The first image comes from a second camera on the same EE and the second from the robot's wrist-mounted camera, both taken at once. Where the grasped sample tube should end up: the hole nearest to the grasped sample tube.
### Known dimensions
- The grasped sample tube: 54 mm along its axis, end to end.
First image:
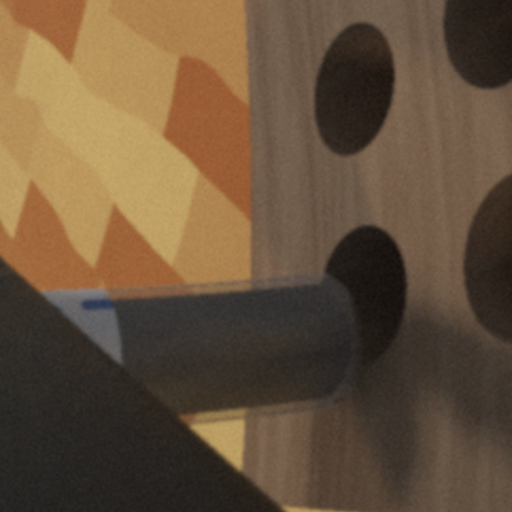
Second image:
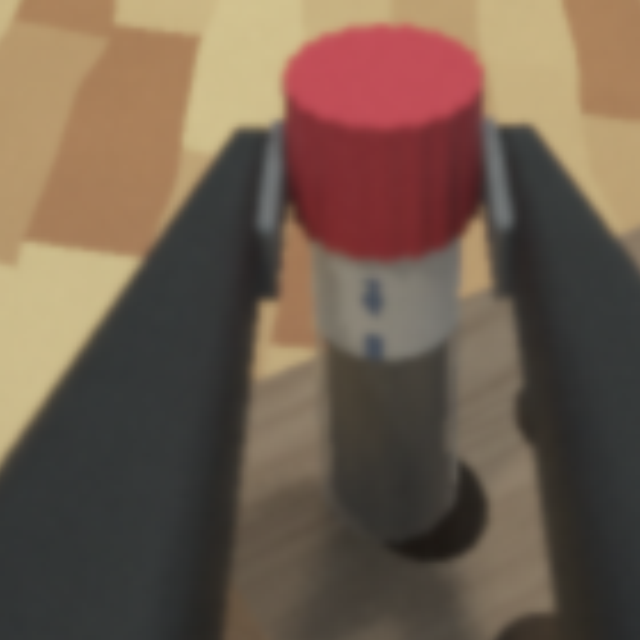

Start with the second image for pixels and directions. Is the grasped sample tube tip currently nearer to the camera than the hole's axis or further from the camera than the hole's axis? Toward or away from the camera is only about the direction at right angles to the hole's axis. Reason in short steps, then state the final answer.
The second image: leading end at (389, 490), hole at (421, 499)
The first image: leading end at (331, 339), hole at (360, 296)
Let g be the gap along the axis, d the offset away from the second image's camera, and s the offset to the right in the second image
s ≈ -3.7 mm
In the second image it looks -0.4 mm out along the axis: 0.62 g + 0.78 d + 0.02 s = -0.4
In the first image it looks 4.9 mm across the axis (down is positive): -0.64 d - 0.77 s = 4.9
Solving: g = 3.5 mm, d = -3.2 mm
=> nearer
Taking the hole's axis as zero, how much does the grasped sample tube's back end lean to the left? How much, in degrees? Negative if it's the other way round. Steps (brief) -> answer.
Leading end at (389, 490)
50 mm back along its center line: (383, 104)
If it were straight, that would be at (493, 135)
The difference has a component of 114.9 px to the left
At about 11.16 px/mm, that's 114.9 / 11.16 = 10.3 mm
Its back end leans asin(10.3 / 50) = 12° that way, so its leading end points to the right
=> 12
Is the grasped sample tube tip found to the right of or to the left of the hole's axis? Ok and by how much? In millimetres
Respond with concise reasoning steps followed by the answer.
Leading end at (389, 490), hole at (421, 499)
Gap along the axis ≈ 3.5 mm
Pushed straight in, it lands at (383, 510)
Its miss has a component of 33.4 px to the left
Scale that way ≈ 9.06 px/mm
Offset = 33.4 / 9.06 = 3.7 mm
=> left, 3.7 mm
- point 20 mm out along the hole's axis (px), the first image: (209, 284)
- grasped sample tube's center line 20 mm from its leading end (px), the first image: (159, 356)
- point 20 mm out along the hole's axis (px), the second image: (459, 378)
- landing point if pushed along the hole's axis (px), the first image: (355, 340)
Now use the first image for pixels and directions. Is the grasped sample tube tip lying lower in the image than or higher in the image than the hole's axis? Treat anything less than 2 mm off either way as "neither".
lower
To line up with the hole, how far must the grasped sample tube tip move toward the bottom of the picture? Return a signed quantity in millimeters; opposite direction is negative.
-4.9
